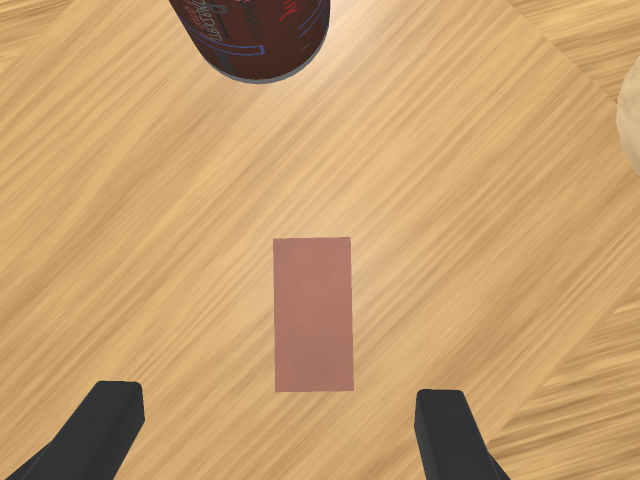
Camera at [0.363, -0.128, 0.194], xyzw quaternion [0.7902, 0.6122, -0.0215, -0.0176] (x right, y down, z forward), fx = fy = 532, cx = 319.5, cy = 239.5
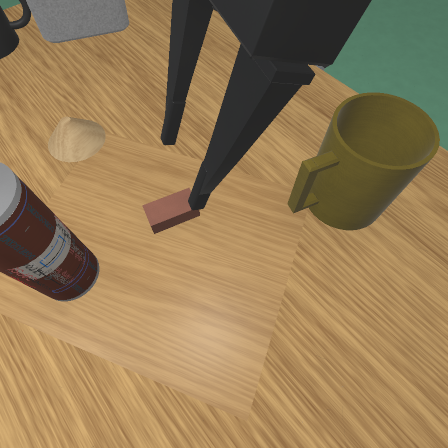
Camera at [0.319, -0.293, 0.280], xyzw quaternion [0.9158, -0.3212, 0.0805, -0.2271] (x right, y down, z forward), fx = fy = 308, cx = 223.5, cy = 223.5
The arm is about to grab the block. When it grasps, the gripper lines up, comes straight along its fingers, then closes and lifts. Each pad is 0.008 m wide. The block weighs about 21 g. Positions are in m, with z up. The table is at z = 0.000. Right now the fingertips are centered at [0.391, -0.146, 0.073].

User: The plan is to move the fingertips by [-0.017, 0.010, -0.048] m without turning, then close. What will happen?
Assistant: The fingers miss it, and close on air.
